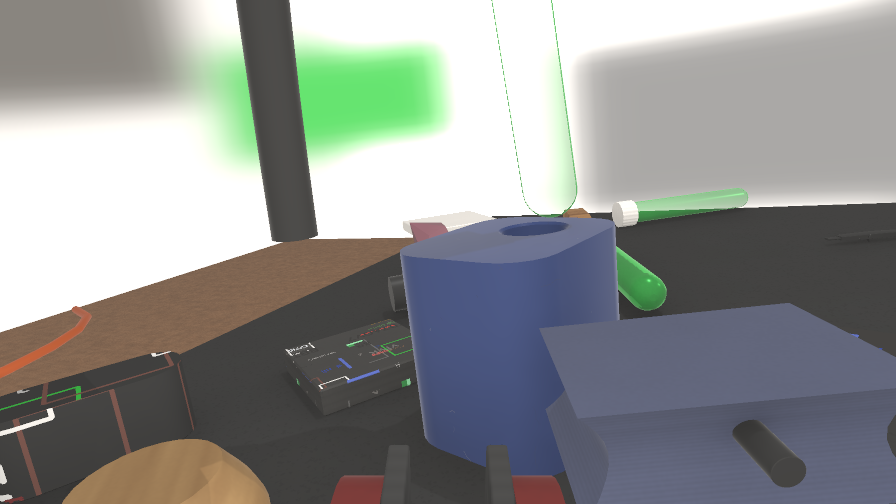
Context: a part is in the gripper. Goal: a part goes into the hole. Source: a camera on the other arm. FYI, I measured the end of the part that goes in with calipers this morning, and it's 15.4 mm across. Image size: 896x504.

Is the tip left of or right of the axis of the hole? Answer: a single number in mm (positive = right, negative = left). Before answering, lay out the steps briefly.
Tip at (553, 216), hole at (533, 228)
Gap along the axis ≈ 2.9 mm
Pushed straight in, it lands at (554, 226)
Its miss has a component of 20.8 px right
Scale that way ≈ 3.53 px/mm
Offset = 20.8 / 3.53 = 5.9 mm
Final answer: +5.9
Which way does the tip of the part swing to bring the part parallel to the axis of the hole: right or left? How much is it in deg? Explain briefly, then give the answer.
Tip at (553, 216)
50 mm back along its center line: (526, 32)
If it were straight, that would be at (540, 31)
The difference has a component of 14.2 px left
At about 3.86 px/mm, that's 14.2 / 3.86 = 3.7 mm
Its back end leans asin(3.7 / 50) = 4° that way, so its tip points right
Final answer: 4 degrees left
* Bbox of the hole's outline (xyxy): [500, 221, 566, 235]
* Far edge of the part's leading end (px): (553, 215)
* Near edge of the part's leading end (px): (553, 217)
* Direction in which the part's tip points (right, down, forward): [0.19, 0.95, 0.25]
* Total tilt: 5 degrees
